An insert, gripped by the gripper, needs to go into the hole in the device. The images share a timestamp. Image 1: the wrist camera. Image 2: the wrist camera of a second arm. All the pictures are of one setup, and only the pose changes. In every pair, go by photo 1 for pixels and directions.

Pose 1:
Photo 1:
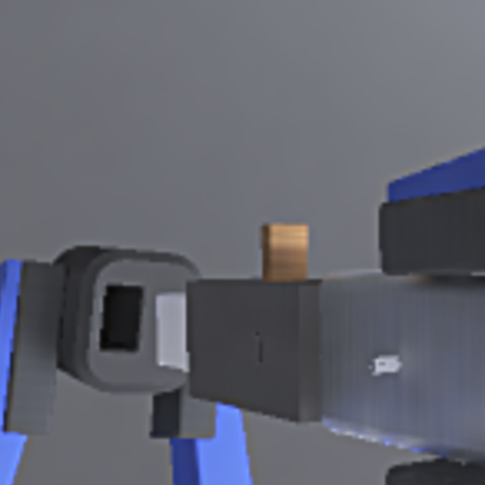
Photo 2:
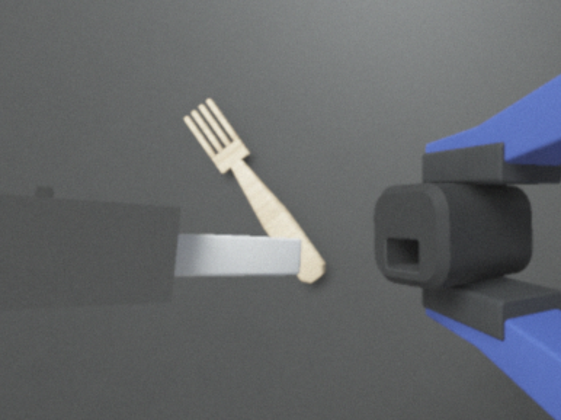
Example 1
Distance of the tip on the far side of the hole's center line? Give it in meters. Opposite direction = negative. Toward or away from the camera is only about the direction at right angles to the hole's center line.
0.0017
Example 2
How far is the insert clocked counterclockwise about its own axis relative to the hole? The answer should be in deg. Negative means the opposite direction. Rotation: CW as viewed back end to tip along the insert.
6
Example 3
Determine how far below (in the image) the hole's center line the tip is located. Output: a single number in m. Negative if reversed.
-0.0009
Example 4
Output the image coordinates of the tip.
(174, 328)

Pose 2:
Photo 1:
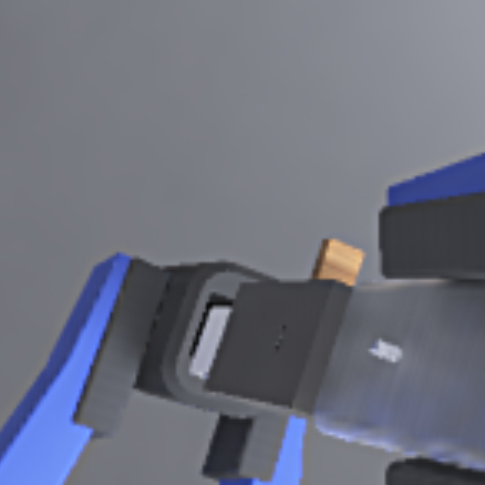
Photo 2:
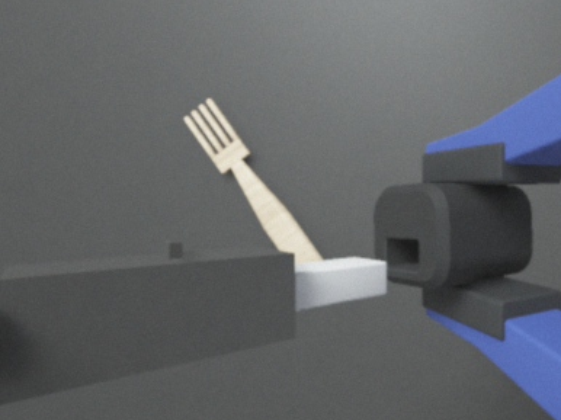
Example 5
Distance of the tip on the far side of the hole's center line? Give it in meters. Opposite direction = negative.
-0.0038
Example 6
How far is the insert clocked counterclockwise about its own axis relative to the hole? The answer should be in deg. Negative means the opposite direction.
-1
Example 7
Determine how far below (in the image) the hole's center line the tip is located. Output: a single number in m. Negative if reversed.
0.0028
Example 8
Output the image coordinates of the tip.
(216, 344)

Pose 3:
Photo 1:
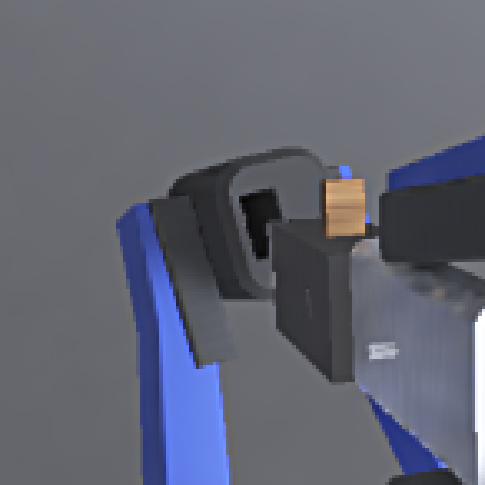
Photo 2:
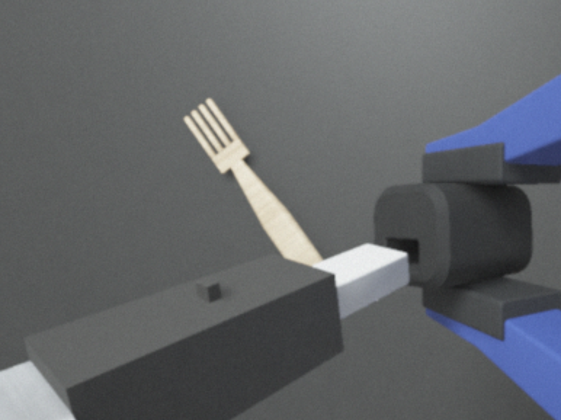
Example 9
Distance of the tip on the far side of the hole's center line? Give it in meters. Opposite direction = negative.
0.0001
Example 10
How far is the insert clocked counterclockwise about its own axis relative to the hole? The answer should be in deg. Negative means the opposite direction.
-9
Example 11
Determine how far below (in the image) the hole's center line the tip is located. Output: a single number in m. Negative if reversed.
0.0058
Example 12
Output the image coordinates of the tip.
(286, 252)

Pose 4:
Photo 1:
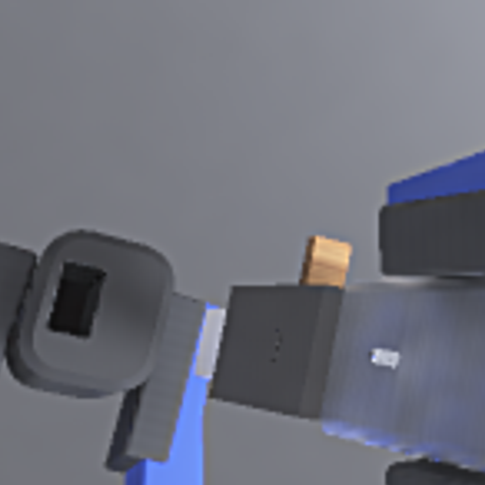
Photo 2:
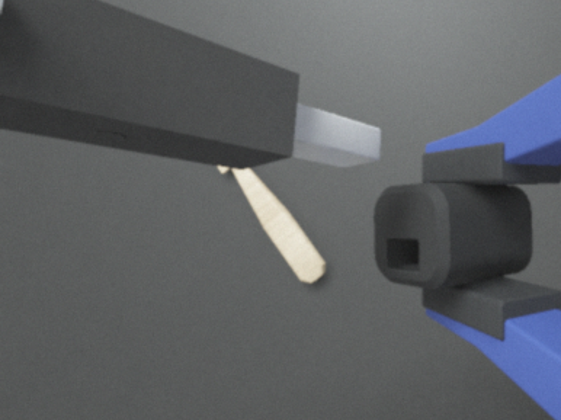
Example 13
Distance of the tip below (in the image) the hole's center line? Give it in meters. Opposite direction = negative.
0.0082
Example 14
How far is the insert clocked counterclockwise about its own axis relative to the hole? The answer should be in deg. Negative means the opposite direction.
3
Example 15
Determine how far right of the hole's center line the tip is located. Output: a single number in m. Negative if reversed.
0.0225
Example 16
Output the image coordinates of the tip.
(216, 344)

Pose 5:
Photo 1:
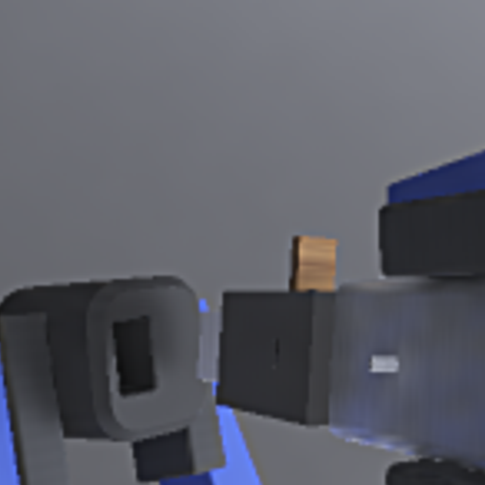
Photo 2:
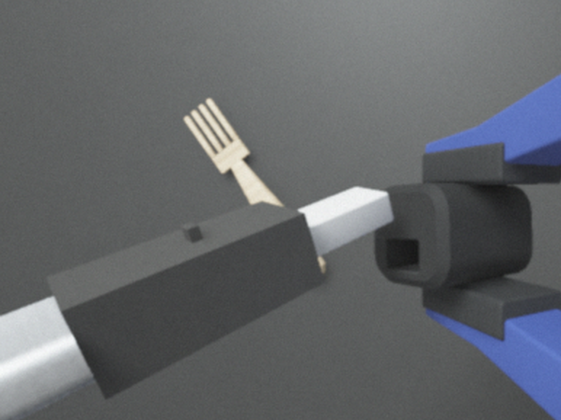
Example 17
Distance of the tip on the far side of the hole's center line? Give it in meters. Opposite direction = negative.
0.0121
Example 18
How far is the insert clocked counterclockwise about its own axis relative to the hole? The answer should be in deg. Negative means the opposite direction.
-9
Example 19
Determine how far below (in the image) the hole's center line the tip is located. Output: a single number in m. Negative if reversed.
-0.0018
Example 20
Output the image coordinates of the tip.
(216, 344)
